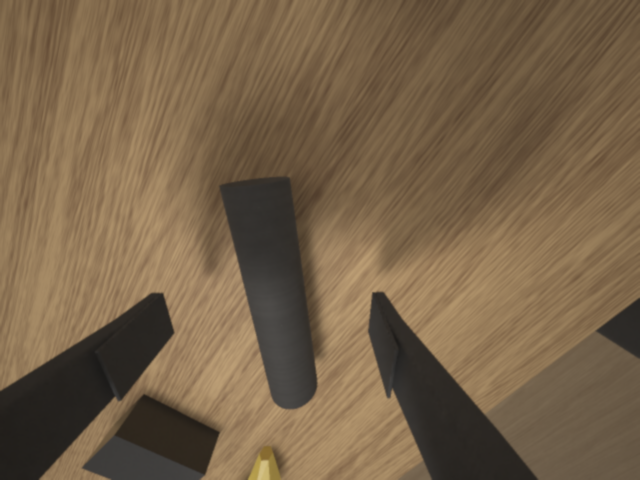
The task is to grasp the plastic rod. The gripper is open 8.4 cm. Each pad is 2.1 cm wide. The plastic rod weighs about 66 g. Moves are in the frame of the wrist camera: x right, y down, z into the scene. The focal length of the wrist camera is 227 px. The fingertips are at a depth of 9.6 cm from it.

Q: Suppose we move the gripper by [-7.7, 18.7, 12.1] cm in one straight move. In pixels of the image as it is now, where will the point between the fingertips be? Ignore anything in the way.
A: [217, 467]

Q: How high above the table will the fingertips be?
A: -1.7 cm

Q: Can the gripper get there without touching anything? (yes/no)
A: no
